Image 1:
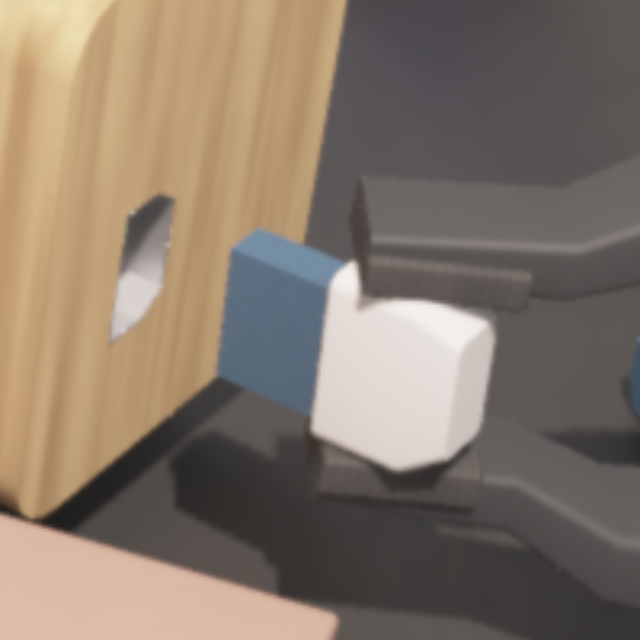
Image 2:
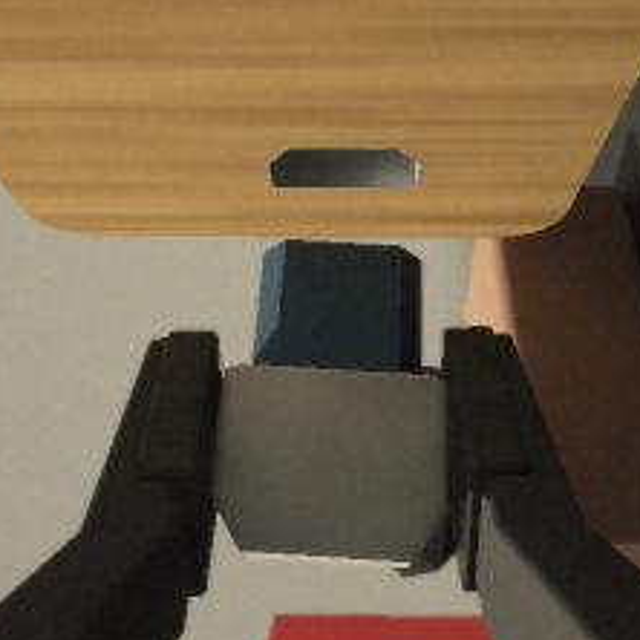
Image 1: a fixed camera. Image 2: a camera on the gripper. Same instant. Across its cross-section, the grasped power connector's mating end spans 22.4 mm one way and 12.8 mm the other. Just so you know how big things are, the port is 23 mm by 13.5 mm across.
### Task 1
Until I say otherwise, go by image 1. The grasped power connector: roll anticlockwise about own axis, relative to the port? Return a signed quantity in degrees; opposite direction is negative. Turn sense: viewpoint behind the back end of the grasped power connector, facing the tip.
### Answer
-1

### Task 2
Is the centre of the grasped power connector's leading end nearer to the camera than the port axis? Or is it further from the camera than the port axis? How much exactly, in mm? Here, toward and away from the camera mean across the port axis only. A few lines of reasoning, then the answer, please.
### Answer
Image 1: tip at (244, 294), port at (143, 262)
Image 2: tip at (343, 258), port at (344, 168)
Let g be the gap along the axis, d the offset away from image 1's camera, and s the offset downward in image 1
s ≈ -2.2 mm
In image 1 it looks 15.7 mm out along the axis: 0.92 g + 0.4 d = 15.7
In image 2 it looks 12.7 mm out along the axis: 0.9 g - 0.35 d + 0.27 s = 12.7
Solving: g = 15.9 mm, d = 2.8 mm
Answer: Further, 2.8 mm

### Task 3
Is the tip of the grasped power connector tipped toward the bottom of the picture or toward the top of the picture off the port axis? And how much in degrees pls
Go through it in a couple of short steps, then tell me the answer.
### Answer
Tip at (244, 294)
30 mm back along its center line: (420, 368)
If it were straight, that would be at (419, 377)
The difference has a component of 8.1 px toward the top of the picture
At about 6.89 px/mm, that's 8.1 / 6.89 = 1.2 mm
Its back end leans asin(1.2 / 30) = 2° that way, so its tip points toward the bottom of the picture
Answer: Down, 2°

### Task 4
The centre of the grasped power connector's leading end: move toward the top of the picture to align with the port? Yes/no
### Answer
No

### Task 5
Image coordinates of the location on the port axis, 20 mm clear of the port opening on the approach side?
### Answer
(255, 315)

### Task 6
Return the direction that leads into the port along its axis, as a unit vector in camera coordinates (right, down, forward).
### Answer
[-0.80, -0.37, 0.48]

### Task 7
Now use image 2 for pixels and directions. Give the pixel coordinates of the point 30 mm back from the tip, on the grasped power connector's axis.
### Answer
(329, 487)

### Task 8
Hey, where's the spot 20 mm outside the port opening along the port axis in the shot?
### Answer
(343, 294)

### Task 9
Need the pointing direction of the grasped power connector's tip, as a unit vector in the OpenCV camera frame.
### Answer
[0.06, -0.86, 0.50]

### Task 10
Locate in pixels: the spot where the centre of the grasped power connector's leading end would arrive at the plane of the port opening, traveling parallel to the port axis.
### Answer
(343, 157)

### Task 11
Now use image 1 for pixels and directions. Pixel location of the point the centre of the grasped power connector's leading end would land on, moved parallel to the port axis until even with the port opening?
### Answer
(156, 251)
